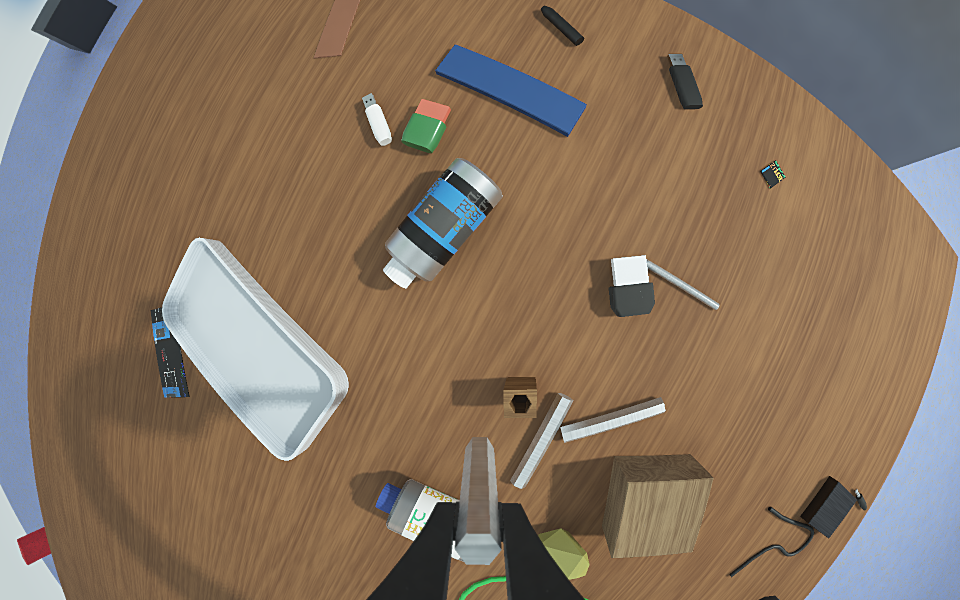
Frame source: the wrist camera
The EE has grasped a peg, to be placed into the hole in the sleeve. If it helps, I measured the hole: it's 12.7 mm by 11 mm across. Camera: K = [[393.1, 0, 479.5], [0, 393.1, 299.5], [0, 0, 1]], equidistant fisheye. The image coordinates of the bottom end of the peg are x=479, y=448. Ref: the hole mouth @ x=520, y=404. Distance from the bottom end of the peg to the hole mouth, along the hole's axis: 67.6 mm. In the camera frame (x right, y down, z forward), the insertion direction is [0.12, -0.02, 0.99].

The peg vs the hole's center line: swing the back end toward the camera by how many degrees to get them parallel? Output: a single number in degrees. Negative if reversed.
-1.5
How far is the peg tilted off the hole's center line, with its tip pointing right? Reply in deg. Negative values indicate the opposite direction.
-6.3
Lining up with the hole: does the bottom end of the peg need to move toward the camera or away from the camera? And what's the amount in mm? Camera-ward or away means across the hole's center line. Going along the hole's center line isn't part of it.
Toward, 2.8 mm
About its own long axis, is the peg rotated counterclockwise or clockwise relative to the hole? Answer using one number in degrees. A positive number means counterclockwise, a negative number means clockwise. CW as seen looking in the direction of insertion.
-1.9
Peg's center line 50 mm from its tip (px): x=478, y=509
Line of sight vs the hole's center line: 16.2 deg
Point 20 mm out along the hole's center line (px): x=519, y=414
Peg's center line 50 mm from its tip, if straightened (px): x=459, y=509
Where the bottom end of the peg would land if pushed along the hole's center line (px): x=493, y=404
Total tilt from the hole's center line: 6.5 deg
